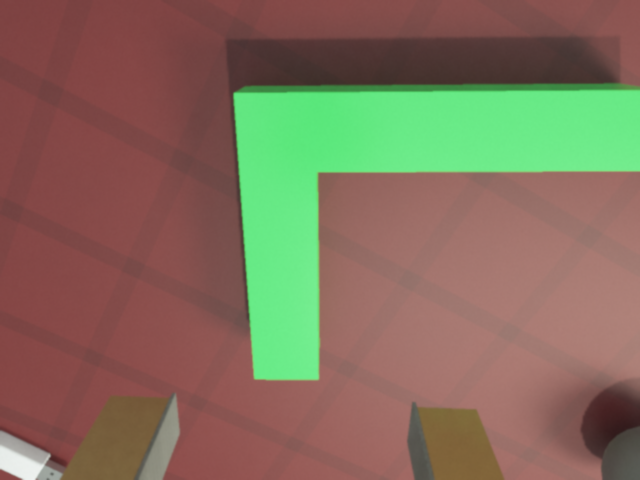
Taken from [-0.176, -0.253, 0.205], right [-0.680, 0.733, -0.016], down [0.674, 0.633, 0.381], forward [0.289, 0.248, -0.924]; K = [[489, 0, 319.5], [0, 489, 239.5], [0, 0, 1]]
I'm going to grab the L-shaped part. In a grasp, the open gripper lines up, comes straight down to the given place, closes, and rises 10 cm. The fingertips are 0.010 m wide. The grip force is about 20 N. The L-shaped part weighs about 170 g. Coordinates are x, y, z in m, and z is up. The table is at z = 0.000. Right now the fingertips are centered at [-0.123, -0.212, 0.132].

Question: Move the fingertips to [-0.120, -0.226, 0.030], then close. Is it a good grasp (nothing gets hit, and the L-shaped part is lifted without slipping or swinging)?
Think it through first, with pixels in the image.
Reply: Open fingertips: [220, 205] and [336, 209]
Their height above the table: 0.030 m
Way in: clear.
Between the pads: nothing. They close 0.003 m short of it.
Answer: No

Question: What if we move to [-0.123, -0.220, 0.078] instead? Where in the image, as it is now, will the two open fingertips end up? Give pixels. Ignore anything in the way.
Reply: [208, 265] and [361, 270]

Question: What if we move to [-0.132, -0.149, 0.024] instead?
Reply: [384, 300] and [488, 304]

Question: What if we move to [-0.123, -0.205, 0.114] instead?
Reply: [225, 372] and [417, 379]
